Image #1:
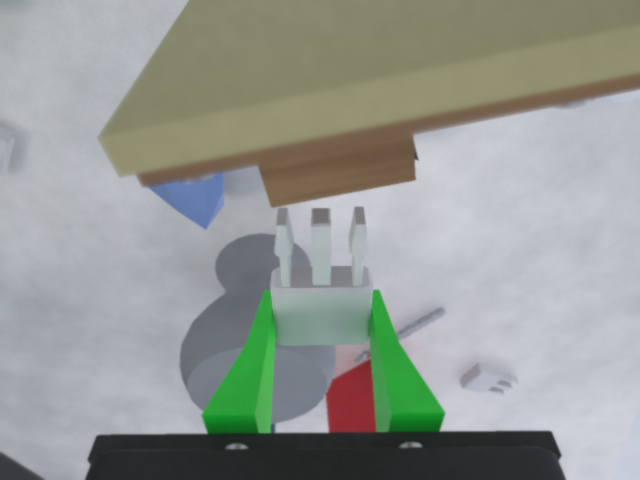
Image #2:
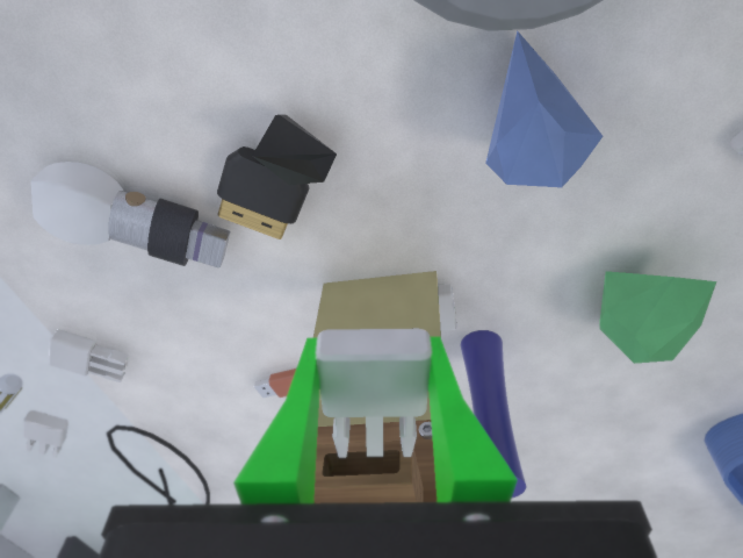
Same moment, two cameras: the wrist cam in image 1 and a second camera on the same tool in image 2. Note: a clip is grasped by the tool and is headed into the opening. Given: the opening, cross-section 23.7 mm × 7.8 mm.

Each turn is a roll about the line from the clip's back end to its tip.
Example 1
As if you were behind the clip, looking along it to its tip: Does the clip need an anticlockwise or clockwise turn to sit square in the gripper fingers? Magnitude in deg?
0°
